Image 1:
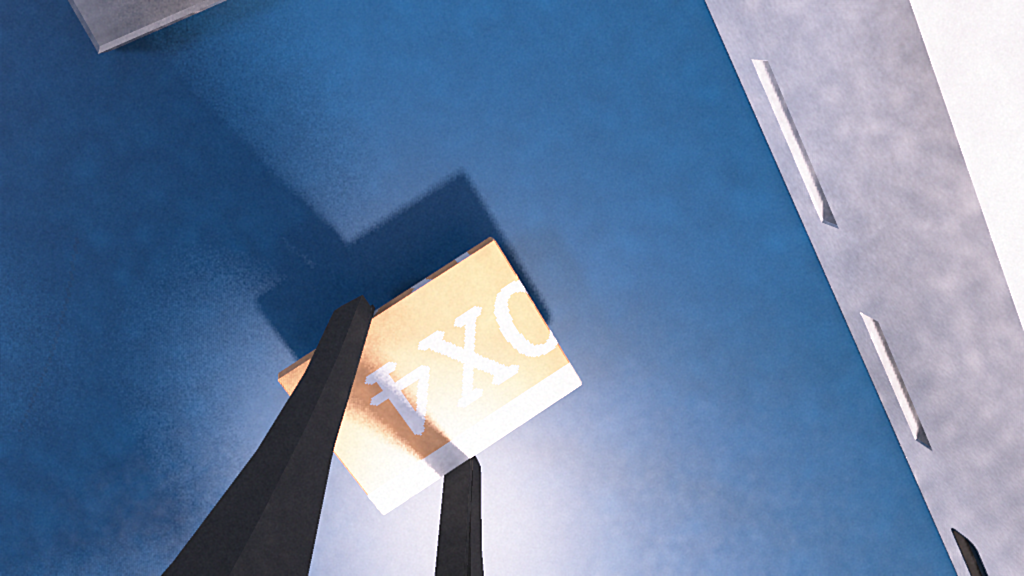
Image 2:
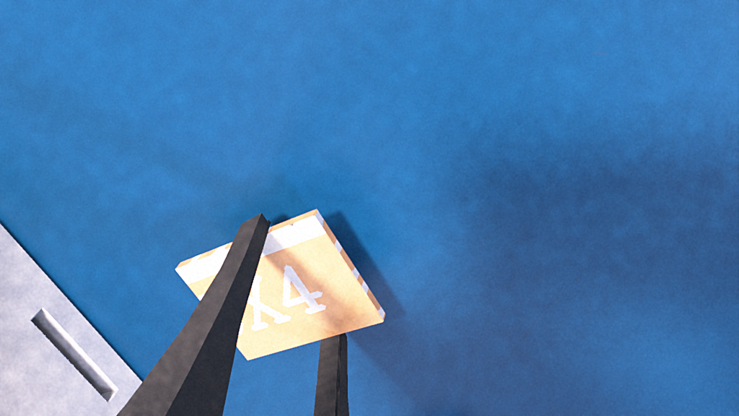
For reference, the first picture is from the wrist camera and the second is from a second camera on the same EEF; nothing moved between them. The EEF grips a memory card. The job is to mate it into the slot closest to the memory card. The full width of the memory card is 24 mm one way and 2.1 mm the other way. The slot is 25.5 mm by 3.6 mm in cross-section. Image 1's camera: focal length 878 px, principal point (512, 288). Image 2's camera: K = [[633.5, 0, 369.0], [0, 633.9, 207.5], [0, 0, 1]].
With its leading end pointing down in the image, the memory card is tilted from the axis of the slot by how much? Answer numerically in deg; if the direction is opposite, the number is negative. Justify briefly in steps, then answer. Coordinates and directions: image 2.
Leading end at (214, 313)
30 mm back along its center line: (342, 270)
If it were straight, that would be at (342, 270)
The difference has a component of 0.7 px up in the image
At about 5.79 px/mm, that's 0.7 / 5.79 = 0.1 mm
Its back end leans asin(0.1 / 30) = 0° that way
=> 0
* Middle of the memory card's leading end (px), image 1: (538, 312)
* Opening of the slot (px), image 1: (796, 146)
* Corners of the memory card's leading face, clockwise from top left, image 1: (491, 235), (495, 239), (582, 383), (578, 377)
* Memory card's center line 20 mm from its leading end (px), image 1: (409, 395)
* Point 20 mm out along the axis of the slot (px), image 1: (672, 225)
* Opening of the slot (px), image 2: (76, 356)
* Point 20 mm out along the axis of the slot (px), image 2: (138, 335)
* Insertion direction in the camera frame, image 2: [-0.85, 0.31, 0.43]
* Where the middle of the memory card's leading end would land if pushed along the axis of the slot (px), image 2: (76, 358)
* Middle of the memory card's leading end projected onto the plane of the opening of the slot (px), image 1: (797, 145)
